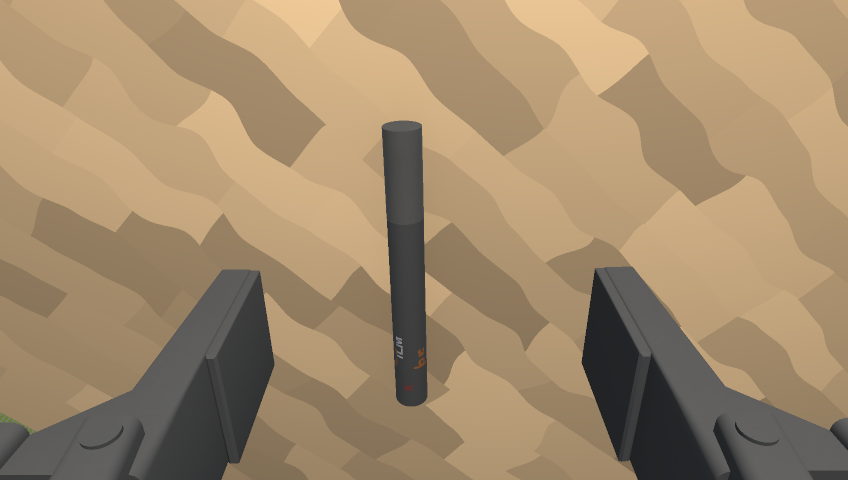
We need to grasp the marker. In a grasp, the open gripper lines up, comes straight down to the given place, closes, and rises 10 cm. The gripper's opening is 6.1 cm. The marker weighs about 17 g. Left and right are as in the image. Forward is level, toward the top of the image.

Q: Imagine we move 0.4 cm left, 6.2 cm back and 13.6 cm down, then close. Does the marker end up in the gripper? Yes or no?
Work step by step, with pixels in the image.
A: Open fingertips: (350, 259) and (486, 258)
Their height above the table: 0.8 cm
Way in: clear.
The fingers overlap it by 0.9 cm from their tips.
Width at the pads: 1.5 cm
Once gripped, the pads press on it head-on.
Weight: about 17 g
Center of mass: (407, 276), 0.9 cm horizontally from the middle of where it's gripped
The pads can hold that.
Answer: Yes
